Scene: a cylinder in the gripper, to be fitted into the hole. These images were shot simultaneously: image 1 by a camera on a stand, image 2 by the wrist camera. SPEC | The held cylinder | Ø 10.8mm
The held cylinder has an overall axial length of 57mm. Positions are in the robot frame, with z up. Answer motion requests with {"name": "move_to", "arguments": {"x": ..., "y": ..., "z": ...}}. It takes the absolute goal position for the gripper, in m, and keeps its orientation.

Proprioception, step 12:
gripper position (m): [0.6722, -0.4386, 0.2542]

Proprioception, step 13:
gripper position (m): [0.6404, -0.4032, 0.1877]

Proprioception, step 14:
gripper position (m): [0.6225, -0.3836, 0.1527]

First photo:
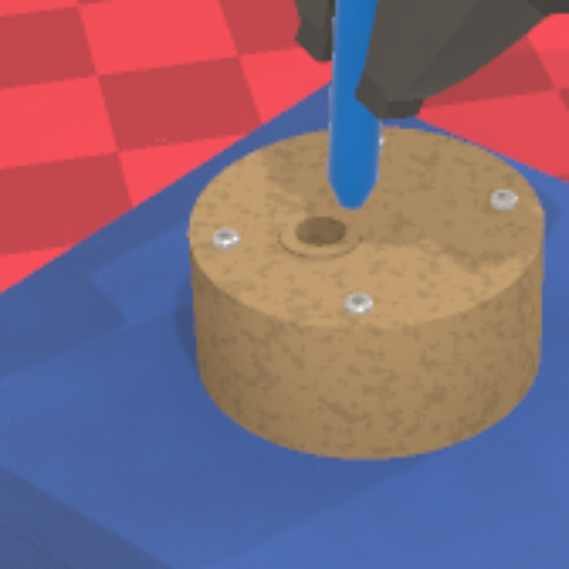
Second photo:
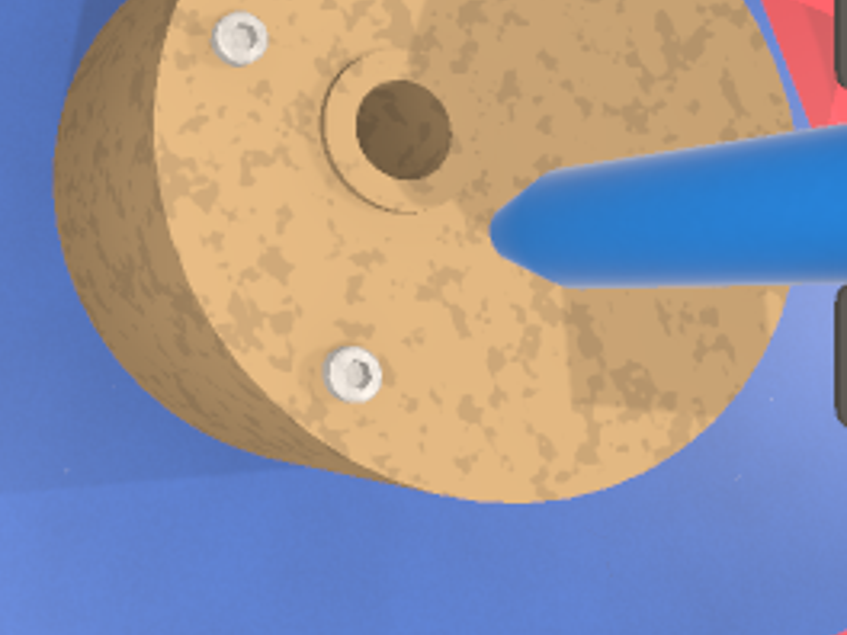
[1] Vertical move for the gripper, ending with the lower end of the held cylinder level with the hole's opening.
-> {"name": "move_to", "arguments": {"x": 0.6225, "y": -0.3836, "z": 0.1376}}
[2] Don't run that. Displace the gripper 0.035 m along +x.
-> {"name": "move_to", "arguments": {"x": 0.6575, "y": -0.3836, "z": 0.1527}}
